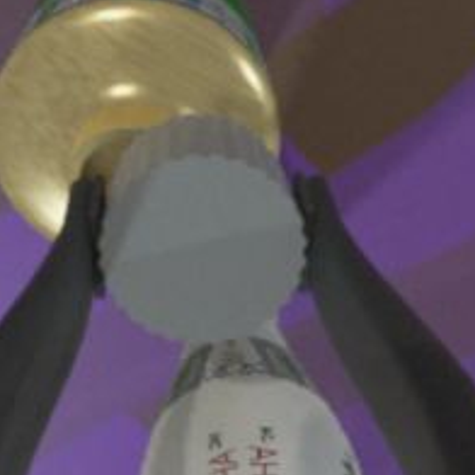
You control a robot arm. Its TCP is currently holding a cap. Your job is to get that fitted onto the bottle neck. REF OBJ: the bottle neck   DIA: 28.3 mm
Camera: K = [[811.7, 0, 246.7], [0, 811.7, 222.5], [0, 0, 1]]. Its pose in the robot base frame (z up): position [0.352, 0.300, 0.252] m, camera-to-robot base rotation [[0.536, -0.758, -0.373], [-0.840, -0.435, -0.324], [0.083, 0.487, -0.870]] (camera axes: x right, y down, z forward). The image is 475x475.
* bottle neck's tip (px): x=132, y=186
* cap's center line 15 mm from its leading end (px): x=201, y=225
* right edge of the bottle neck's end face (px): x=195, y=187
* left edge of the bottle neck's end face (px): x=68, y=185
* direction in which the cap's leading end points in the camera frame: [-0.08, -0.37, 0.93]
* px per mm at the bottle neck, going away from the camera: 4.2
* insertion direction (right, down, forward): [-0.08, -0.49, 0.87]
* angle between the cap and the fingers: 8°
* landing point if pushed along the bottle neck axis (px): x=196, y=170
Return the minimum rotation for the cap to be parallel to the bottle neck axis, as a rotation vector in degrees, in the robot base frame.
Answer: [4, -6, 0]
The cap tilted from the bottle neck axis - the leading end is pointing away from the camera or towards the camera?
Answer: away
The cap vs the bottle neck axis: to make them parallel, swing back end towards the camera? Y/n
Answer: no
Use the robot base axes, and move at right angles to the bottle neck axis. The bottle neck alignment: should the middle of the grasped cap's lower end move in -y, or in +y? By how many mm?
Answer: 10 mm +y
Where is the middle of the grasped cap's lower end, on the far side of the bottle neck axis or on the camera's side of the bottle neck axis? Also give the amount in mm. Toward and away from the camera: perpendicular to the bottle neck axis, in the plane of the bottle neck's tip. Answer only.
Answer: 4 mm to the camera's side
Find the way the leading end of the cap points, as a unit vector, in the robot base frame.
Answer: [-0.11, -0.07, -0.99]
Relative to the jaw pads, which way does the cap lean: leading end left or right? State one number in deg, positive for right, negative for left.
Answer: 0
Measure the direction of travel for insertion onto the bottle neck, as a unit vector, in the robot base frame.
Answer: [0.00, 0.00, -1.00]
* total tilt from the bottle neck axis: 8°
